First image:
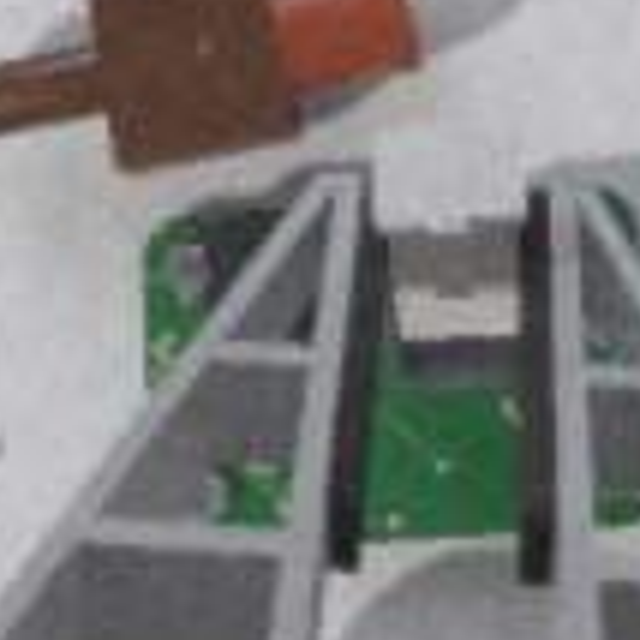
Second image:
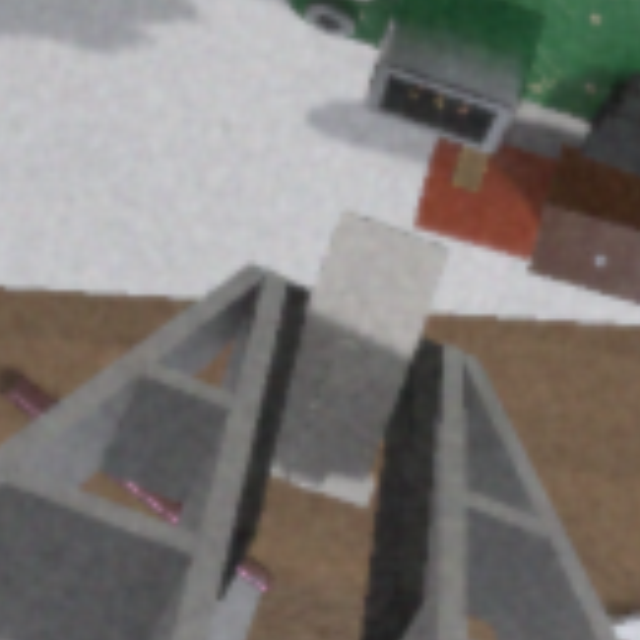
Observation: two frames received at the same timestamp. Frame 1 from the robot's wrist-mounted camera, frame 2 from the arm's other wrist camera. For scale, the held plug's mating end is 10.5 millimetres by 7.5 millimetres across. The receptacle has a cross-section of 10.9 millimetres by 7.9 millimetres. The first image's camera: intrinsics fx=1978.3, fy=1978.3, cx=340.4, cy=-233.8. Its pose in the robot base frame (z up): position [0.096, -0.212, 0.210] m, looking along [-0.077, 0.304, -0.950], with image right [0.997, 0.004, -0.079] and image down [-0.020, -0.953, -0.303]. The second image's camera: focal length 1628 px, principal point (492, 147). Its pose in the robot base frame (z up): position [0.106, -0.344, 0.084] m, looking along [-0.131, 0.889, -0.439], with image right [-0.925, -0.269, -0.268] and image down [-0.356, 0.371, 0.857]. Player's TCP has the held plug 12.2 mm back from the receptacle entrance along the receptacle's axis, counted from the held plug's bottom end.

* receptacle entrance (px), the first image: (461, 323)
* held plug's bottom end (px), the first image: (458, 297)
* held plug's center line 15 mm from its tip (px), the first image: (452, 223)
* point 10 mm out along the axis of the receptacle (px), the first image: (459, 319)
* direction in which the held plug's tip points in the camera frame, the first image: [0.08, 0.62, 0.78]
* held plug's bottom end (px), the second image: (395, 228)
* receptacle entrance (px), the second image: (436, 110)
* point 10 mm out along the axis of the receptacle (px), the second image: (406, 201)
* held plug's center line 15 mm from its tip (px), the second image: (339, 380)
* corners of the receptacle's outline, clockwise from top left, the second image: (389, 73), (498, 112), (482, 145), (377, 108)
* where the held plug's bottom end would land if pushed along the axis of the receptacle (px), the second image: (432, 118)
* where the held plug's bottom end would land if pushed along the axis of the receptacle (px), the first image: (461, 303)

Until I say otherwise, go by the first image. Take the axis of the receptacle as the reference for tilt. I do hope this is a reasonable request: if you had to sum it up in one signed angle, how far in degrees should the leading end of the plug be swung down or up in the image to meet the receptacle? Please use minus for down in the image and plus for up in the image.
+21°

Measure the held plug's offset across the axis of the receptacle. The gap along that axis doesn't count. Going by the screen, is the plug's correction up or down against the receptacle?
The correction is down on the screen.

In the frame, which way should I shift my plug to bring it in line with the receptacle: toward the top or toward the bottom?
bottom

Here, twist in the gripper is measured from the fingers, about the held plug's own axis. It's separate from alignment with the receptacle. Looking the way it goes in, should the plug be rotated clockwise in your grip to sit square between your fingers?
Yes

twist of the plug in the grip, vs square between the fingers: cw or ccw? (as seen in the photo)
ccw
